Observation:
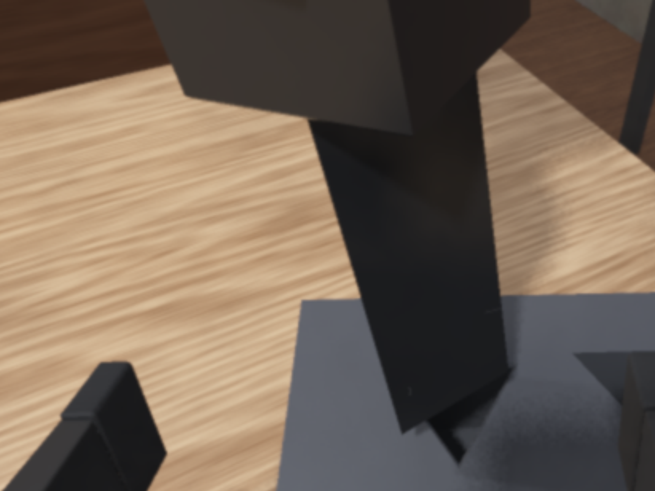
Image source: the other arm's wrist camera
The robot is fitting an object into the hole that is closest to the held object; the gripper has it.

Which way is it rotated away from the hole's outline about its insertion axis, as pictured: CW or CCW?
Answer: CW
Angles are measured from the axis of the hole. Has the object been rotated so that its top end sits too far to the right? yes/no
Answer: no
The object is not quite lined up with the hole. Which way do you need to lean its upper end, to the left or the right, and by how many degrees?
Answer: To the right, 8°
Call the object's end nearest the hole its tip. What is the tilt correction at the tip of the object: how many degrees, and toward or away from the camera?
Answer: 4° away from the camera
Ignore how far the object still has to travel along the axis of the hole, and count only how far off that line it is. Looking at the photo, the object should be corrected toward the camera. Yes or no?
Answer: No
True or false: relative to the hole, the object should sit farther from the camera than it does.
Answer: True
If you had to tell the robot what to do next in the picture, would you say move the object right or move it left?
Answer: I'd say move it right.
